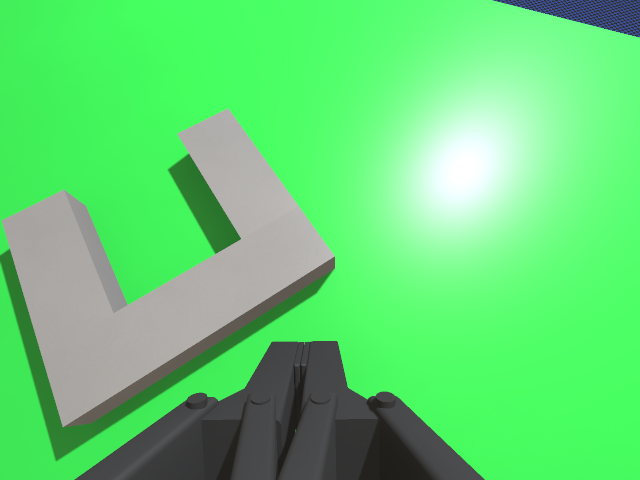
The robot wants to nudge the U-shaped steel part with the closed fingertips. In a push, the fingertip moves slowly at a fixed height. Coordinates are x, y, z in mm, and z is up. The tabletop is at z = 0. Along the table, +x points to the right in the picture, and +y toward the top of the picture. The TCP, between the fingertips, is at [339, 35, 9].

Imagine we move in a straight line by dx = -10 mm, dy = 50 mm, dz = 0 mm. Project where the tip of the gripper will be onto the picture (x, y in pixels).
[282, 240]

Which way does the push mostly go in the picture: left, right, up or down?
up

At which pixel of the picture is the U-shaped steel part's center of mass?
[175, 258]

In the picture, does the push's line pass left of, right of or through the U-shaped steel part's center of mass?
Right of it

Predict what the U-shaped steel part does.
It slides, and turns counterclockwise by about 25° (seen from above).
